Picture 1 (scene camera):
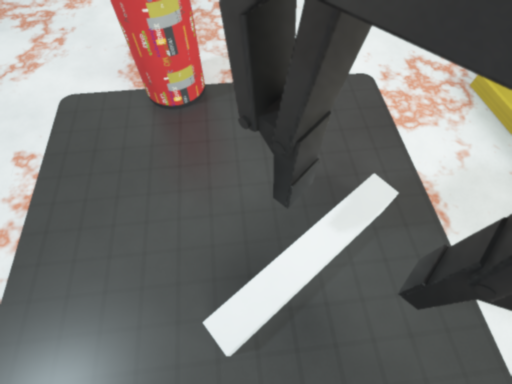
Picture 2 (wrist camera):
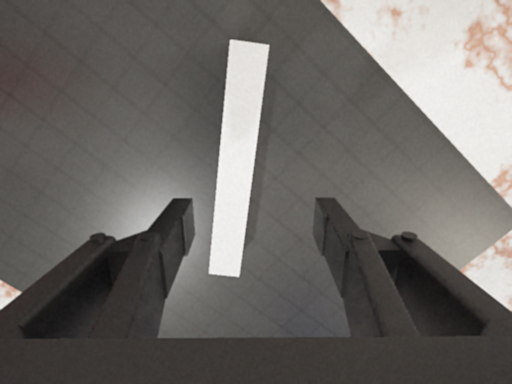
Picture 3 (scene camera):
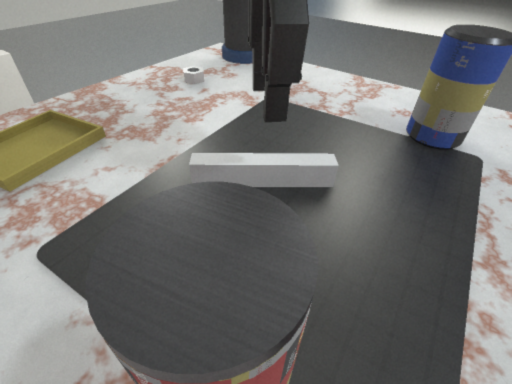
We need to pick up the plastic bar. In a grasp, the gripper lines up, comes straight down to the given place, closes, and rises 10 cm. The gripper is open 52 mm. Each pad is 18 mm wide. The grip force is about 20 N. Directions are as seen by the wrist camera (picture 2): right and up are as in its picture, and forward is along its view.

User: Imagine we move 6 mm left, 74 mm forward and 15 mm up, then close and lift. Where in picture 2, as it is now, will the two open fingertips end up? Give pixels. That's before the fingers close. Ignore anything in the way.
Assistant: (206, 185) and (284, 185)

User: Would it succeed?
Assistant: Yes

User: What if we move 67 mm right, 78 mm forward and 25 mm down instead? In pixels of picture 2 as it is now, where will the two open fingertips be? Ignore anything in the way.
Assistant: (314, 245) and (391, 245)

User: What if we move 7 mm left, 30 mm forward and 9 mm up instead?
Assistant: (192, 194) and (290, 194)

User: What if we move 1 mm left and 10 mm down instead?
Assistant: (190, 239) and (310, 239)

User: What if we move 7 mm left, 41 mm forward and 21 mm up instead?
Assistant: (196, 174) and (288, 174)

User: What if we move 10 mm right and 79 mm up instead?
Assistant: (218, 33) and (337, 33)
